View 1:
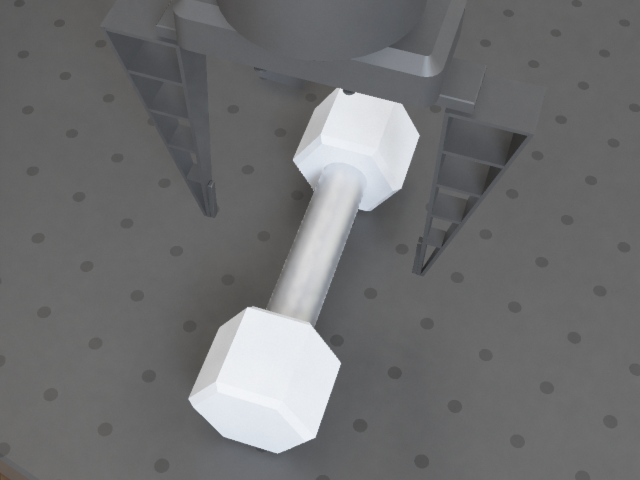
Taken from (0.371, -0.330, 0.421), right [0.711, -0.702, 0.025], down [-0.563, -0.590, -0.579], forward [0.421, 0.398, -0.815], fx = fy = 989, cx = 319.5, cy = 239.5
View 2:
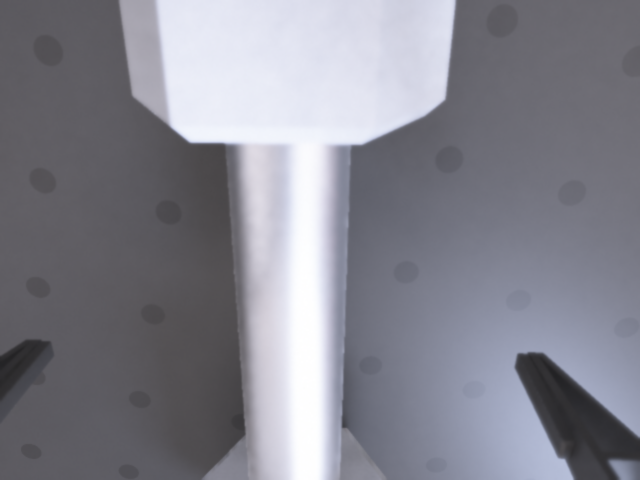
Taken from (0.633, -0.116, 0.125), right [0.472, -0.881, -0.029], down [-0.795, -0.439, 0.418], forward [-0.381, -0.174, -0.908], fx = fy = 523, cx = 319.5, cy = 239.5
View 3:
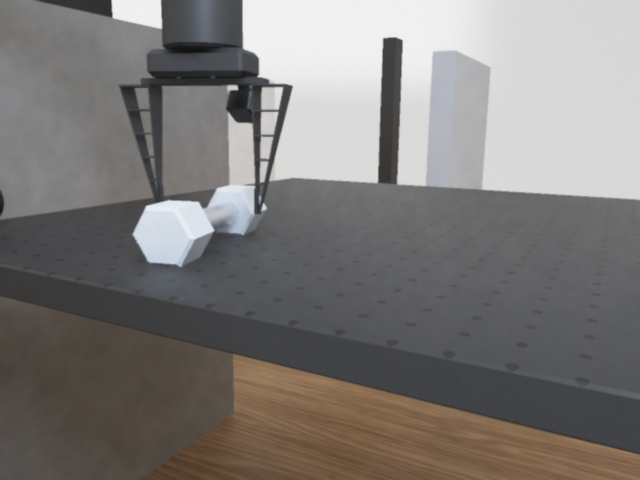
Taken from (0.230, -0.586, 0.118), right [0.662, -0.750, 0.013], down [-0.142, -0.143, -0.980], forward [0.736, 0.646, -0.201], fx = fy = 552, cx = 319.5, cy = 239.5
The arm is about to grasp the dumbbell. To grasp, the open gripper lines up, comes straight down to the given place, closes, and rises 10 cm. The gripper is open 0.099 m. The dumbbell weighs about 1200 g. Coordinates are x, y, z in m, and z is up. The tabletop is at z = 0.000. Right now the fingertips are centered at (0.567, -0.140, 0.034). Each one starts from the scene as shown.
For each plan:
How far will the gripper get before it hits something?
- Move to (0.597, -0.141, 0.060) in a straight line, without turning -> All the way
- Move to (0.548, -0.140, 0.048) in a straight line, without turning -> All the way
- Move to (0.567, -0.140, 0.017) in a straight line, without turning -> All the way
